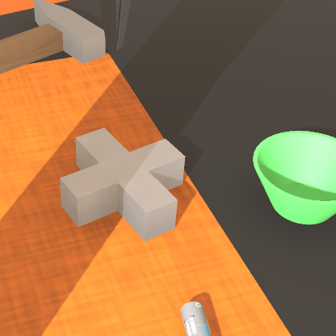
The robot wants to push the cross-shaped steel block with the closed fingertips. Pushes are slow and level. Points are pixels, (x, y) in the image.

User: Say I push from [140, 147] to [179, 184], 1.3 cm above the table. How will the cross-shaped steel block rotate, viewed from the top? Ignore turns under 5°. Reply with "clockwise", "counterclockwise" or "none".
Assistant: clockwise
